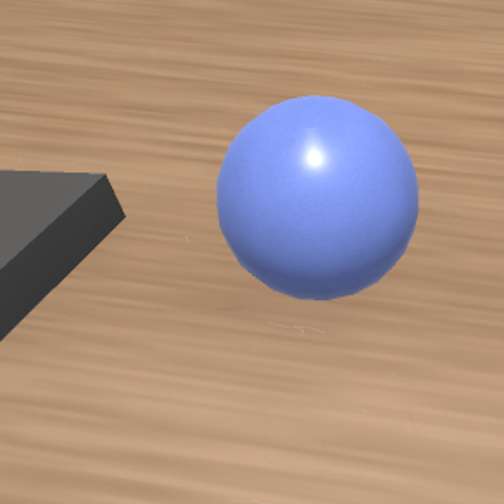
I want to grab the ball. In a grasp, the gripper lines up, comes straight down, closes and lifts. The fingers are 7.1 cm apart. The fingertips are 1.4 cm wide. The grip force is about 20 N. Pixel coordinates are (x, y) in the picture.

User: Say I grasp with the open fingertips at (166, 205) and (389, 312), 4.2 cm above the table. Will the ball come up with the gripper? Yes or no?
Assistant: No
